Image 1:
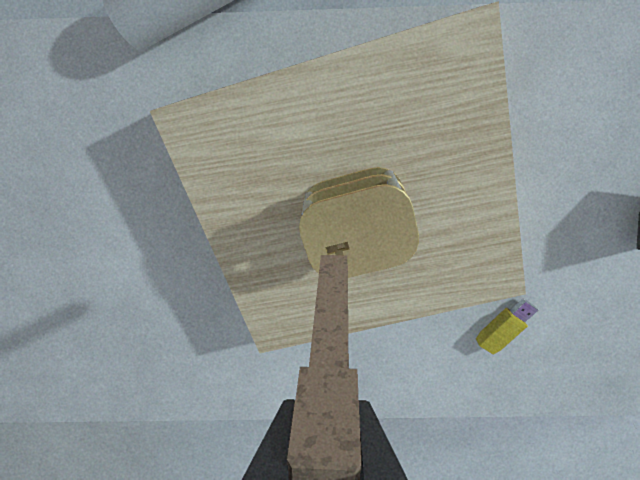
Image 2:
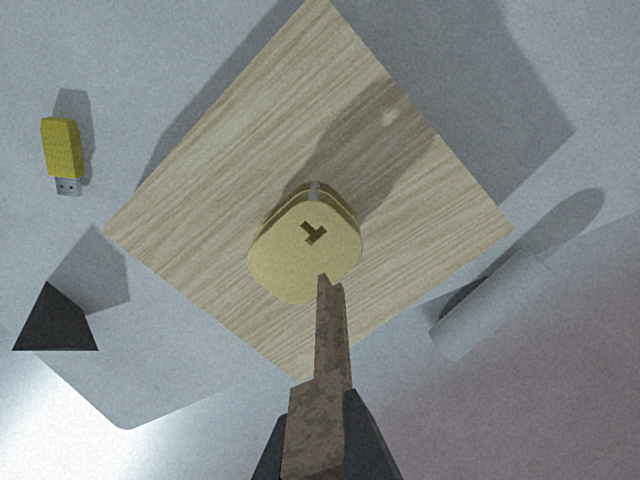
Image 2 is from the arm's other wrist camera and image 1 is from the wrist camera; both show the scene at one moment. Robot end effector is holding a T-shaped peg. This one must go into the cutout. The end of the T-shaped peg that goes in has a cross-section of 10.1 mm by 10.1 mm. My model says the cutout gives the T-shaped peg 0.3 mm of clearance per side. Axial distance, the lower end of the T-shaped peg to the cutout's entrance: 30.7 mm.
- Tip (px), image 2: [327, 283]
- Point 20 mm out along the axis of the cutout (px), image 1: [340, 276]
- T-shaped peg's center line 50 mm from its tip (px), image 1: [329, 360]
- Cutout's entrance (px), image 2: [311, 231]
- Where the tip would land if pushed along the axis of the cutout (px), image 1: [333, 232]
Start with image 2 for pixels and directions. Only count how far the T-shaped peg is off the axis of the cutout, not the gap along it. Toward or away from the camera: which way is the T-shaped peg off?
Away from the camera
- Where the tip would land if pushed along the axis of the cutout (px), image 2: [327, 247]
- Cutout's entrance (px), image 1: [339, 254]
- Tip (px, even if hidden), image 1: [334, 265]
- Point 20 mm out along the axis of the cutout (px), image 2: [308, 251]
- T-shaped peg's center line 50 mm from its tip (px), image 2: [327, 371]
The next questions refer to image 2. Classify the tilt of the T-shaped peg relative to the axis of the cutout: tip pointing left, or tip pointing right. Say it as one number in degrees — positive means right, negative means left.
0
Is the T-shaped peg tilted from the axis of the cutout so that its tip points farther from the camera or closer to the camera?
Farther
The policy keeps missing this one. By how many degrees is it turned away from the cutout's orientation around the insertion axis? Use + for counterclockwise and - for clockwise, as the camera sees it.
-17°
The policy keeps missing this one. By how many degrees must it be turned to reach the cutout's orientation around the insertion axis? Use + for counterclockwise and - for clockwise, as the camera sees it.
17°
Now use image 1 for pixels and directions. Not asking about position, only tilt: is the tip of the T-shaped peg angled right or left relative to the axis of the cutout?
Right
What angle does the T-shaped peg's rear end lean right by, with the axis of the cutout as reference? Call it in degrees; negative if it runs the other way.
-2
